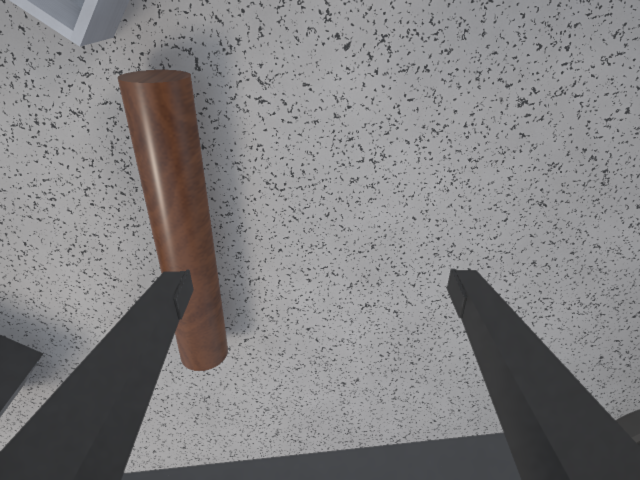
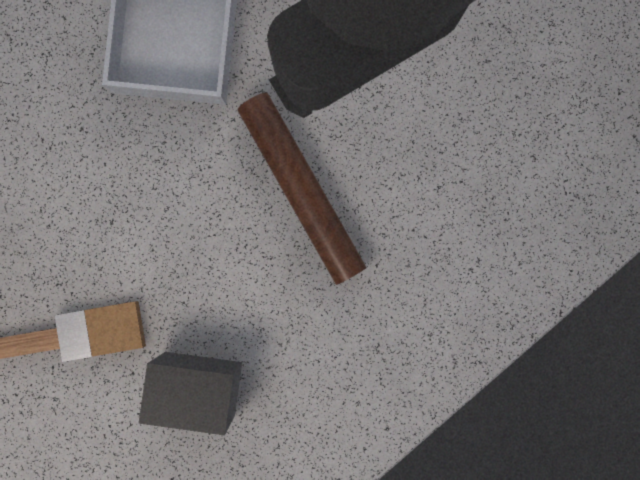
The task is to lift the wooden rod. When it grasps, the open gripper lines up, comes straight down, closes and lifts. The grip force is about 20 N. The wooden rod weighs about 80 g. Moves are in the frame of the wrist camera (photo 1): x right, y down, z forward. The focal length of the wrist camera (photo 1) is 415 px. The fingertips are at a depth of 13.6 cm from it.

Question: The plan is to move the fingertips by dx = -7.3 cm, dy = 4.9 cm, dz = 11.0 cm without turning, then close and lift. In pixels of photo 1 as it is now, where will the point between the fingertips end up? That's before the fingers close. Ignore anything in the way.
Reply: (196, 343)

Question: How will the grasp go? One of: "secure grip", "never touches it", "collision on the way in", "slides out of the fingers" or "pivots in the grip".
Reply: never touches it

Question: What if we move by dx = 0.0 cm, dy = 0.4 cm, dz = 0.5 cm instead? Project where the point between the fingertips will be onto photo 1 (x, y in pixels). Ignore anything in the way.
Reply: (320, 289)

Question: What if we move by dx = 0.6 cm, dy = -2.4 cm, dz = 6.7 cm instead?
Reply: (332, 216)
